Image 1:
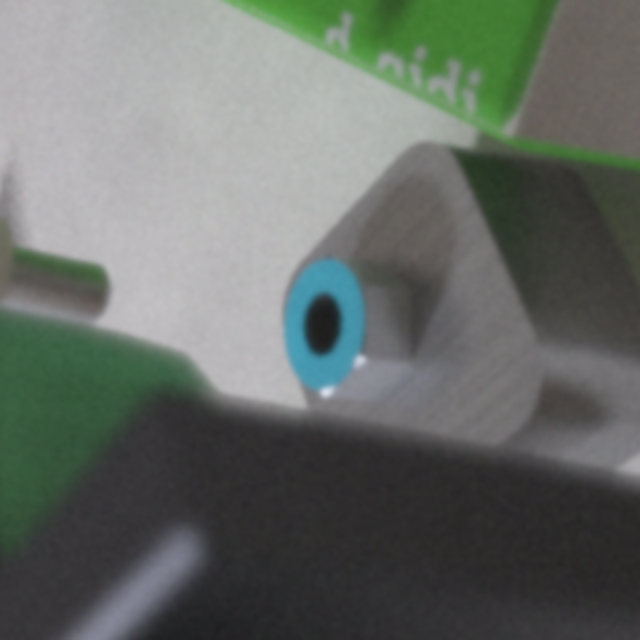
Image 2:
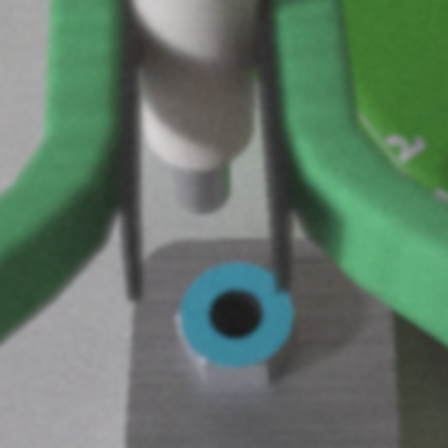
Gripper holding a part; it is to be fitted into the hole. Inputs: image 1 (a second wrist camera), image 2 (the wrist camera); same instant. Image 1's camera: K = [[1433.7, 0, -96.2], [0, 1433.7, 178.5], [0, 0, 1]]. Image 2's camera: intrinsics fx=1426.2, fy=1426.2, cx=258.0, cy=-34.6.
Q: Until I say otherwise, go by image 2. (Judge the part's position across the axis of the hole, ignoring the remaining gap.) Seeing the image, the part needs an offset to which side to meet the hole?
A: The right
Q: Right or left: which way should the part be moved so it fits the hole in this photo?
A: right
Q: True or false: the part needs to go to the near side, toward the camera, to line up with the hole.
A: True
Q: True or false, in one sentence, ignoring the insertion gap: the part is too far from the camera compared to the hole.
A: True, it is too far from the camera.
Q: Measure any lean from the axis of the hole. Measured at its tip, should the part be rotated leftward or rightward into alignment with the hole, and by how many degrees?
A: Rightward, 3°
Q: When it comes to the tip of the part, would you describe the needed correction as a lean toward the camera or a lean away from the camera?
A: Away
